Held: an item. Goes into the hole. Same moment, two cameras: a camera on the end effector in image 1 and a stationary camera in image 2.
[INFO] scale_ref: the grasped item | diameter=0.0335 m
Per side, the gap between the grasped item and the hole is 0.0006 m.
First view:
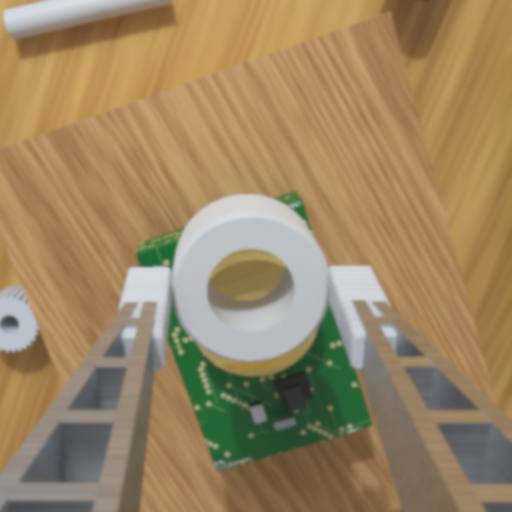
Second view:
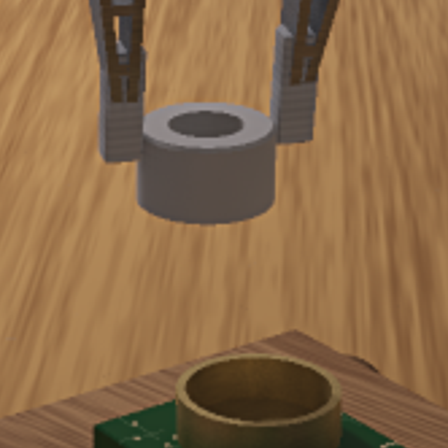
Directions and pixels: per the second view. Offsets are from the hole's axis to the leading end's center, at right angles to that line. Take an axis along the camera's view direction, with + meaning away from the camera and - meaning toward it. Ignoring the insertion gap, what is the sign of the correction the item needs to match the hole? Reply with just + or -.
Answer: -

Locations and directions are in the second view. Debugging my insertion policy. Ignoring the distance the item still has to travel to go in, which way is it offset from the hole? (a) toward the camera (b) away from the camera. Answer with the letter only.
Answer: b

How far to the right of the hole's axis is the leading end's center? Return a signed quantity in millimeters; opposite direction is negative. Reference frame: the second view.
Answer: -13.0

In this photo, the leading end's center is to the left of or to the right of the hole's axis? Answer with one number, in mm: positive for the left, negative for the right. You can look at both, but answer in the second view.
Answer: 13.0
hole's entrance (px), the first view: [254, 315]
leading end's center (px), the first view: [246, 264]
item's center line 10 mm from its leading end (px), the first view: [248, 277]
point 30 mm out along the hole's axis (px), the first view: [261, 354]
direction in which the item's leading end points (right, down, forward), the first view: [0.03, -0.25, 0.97]
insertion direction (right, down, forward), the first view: [0.03, -0.22, 0.98]
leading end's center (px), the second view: [205, 197]
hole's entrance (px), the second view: [258, 388]
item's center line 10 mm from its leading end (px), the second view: [205, 159]
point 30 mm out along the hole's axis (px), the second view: [259, 272]
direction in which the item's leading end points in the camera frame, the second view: [0.03, 0.93, 0.38]
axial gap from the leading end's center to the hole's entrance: 39.5 mm
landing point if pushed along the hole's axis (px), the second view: [204, 345]
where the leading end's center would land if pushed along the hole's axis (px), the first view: [239, 228]

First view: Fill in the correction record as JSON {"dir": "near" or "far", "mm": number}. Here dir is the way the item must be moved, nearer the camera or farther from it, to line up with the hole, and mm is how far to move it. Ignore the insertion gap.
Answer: {"dir": "far", "mm": 27.1}

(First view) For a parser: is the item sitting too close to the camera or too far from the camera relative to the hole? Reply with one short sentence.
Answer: It is too close to the camera.
